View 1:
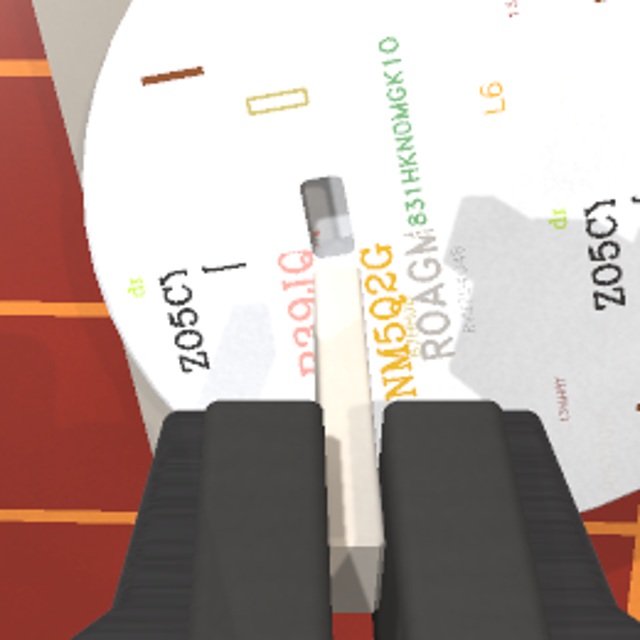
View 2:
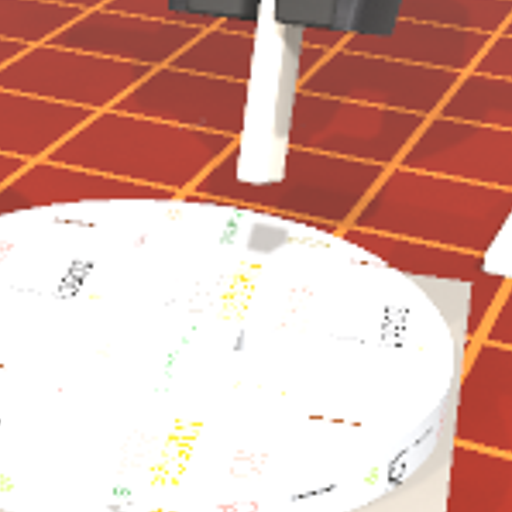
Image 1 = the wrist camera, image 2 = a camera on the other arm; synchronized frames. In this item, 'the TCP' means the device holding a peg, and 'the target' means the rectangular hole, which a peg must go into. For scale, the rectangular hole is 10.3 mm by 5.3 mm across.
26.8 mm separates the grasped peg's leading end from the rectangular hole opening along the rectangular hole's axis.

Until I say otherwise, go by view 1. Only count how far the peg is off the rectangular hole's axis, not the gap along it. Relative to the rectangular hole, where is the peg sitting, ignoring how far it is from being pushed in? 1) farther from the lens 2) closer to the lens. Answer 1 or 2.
2

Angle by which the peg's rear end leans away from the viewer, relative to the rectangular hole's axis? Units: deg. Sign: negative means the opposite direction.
18

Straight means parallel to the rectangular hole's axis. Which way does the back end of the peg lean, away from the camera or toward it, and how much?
Away from the camera, 18 degrees.

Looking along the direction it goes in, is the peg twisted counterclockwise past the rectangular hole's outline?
No.

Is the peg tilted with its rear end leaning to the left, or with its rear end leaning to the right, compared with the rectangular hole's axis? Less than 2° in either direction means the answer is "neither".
right

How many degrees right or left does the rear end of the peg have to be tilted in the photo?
3° left.

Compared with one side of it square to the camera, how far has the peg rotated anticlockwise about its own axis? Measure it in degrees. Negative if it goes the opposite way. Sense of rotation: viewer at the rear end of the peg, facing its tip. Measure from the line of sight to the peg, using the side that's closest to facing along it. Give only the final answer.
-4
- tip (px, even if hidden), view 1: (336, 300)
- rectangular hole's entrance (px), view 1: (327, 217)
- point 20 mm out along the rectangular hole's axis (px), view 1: (325, 281)
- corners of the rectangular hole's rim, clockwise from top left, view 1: (298, 181), (341, 173), (356, 252), (313, 259)
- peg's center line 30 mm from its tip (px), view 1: (352, 569)
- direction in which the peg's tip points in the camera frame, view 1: [0.00, -0.60, 0.80]
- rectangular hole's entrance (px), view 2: (255, 338)
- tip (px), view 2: (259, 181)
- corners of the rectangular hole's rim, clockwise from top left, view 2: (243, 320), (277, 325), (266, 356), (232, 351)
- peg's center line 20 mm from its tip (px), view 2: (278, 46)
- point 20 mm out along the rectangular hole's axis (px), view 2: (265, 222)
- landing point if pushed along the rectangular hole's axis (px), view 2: (246, 338)
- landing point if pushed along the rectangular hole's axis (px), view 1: (337, 210)

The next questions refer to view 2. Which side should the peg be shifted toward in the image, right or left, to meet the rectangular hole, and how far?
Right, 1 mm

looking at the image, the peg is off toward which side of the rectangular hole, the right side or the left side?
the left side
